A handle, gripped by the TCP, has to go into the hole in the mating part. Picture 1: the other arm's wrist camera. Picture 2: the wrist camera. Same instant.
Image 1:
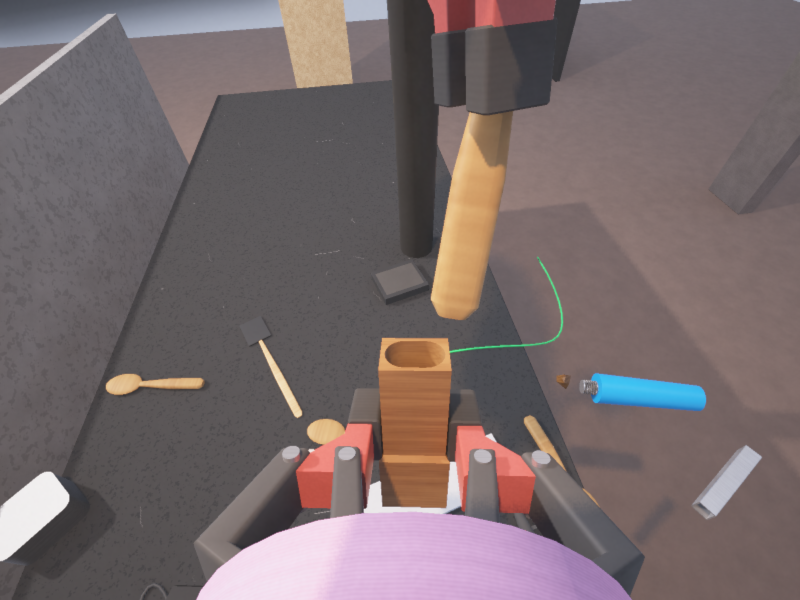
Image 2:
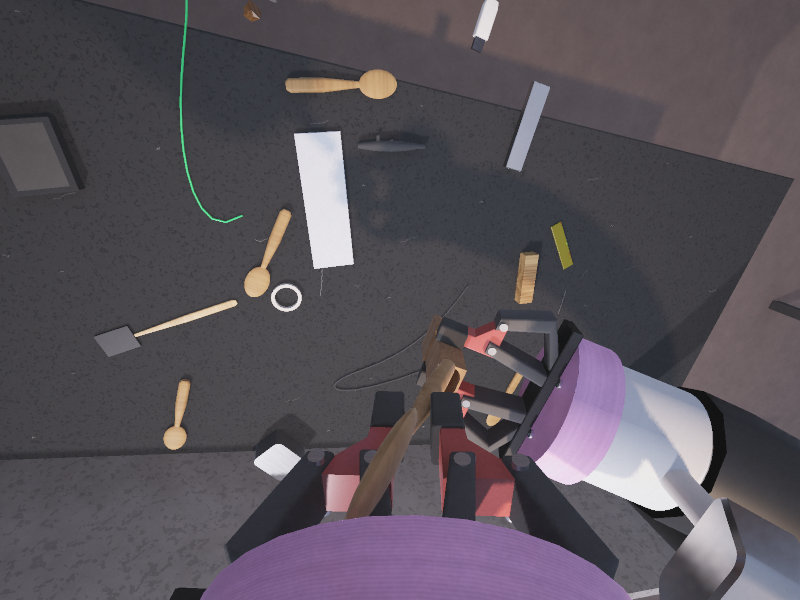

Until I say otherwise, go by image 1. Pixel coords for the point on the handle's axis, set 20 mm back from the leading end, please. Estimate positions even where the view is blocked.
x=465, y=246
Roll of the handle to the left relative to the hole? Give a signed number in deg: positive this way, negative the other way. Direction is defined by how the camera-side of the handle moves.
2
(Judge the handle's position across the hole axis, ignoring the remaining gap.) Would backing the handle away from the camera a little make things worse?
Yes
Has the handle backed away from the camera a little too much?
Yes
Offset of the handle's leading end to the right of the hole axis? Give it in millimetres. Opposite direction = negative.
10.1
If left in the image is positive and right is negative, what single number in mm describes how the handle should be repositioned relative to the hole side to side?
+10.1 mm
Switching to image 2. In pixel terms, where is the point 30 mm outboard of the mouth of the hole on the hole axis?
x=451, y=417
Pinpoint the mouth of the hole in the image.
x=446, y=382
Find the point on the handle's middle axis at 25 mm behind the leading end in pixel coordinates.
x=436, y=384
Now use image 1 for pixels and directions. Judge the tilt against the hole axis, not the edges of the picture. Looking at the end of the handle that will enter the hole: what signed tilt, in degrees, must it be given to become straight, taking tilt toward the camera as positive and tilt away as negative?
-18°
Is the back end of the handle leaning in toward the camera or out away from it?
away
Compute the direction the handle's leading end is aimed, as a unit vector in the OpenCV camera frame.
[-0.15, 0.96, 0.26]
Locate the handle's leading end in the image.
x=451, y=316
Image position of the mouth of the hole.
x=414, y=353
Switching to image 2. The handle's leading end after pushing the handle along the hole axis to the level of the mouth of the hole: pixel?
x=444, y=361
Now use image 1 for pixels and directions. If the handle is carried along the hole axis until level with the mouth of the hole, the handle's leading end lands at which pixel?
x=450, y=342
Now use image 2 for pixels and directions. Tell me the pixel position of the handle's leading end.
x=445, y=370
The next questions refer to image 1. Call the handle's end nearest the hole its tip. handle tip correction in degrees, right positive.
8
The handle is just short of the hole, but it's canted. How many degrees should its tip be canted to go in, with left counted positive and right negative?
-8°
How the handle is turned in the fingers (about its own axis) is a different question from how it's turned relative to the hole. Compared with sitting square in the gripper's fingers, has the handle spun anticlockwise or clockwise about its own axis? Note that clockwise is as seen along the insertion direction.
clockwise
